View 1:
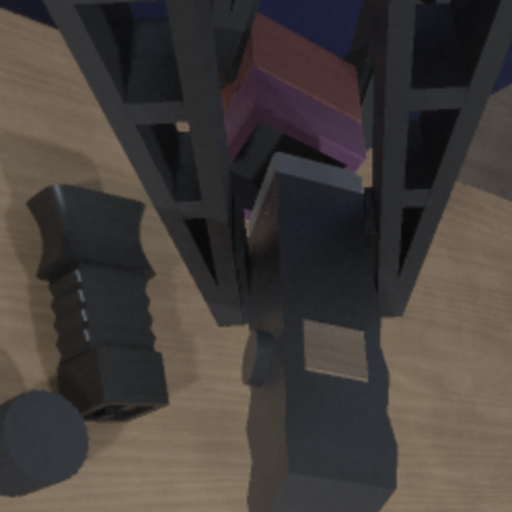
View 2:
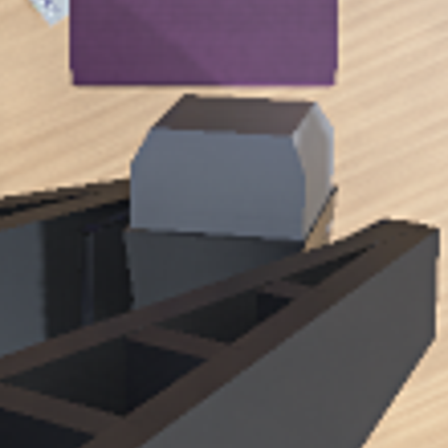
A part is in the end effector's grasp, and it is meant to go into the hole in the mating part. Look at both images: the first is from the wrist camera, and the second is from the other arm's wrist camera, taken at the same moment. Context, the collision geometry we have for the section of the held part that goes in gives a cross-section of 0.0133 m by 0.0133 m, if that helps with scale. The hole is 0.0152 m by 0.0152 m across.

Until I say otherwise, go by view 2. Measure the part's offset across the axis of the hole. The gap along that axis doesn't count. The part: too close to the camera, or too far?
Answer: Too close
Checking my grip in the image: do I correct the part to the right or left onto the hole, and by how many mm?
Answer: Left, 2 mm
